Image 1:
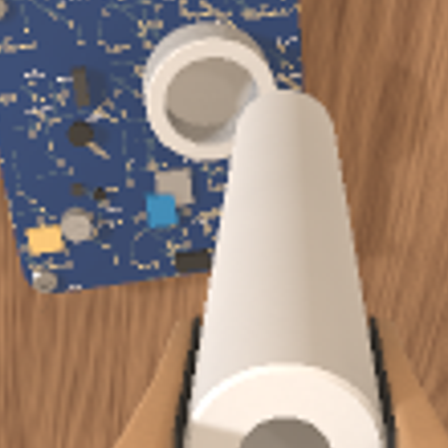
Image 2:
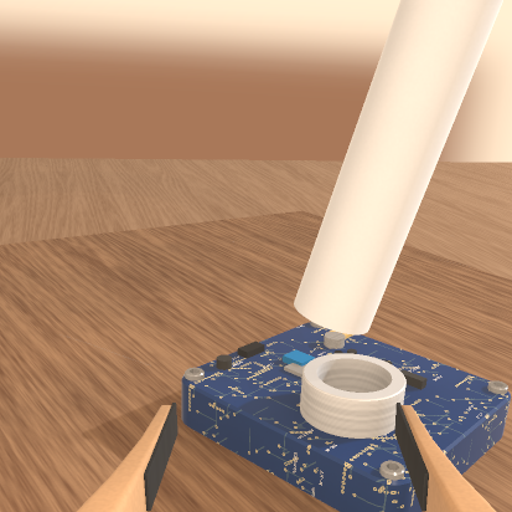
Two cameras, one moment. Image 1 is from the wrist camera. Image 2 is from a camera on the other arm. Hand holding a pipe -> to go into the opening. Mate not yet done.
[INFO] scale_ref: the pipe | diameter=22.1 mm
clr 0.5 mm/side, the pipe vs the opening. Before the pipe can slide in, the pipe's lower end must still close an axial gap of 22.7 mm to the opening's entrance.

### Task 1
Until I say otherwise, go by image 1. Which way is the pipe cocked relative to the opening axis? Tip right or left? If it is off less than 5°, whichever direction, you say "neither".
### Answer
right
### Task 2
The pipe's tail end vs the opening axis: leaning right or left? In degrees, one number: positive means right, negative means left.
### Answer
-6
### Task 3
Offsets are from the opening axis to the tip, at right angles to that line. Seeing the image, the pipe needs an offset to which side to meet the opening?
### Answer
The left
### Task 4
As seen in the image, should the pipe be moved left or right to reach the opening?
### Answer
Left
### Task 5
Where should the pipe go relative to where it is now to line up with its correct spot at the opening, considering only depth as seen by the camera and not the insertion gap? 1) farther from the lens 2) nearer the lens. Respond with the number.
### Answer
2
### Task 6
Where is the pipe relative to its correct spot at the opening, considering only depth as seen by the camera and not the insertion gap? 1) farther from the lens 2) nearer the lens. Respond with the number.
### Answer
1
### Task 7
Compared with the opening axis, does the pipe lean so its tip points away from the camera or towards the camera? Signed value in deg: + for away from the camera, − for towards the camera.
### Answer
13
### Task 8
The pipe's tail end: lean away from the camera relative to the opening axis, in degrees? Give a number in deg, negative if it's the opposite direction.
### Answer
-13
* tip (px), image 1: (285, 138)
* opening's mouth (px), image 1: (212, 101)
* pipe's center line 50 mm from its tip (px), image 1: (285, 209)
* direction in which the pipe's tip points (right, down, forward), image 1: [0.00, -0.31, 0.95]
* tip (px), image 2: (331, 315)
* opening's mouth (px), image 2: (354, 374)
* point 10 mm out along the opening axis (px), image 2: (357, 344)
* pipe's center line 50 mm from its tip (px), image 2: (399, 136)
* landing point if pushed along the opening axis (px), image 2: (325, 388)
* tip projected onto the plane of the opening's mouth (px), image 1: (268, 98)
